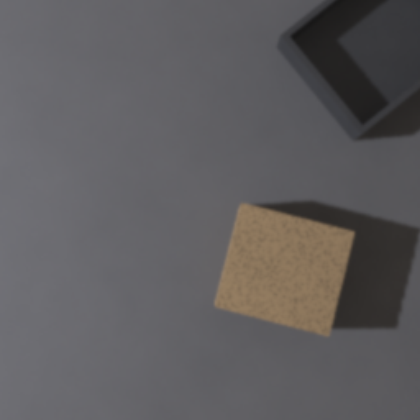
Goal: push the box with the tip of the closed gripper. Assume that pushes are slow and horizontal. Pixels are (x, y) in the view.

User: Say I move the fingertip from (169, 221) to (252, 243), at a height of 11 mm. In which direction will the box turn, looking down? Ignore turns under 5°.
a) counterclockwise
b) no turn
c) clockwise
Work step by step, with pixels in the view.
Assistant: In the view, it goes mostly right.
The center of mass is at (282, 268).
The push's line passes above the center of mass.
Pushing right, above the center of mass, turns it clockwise.
Answer: c
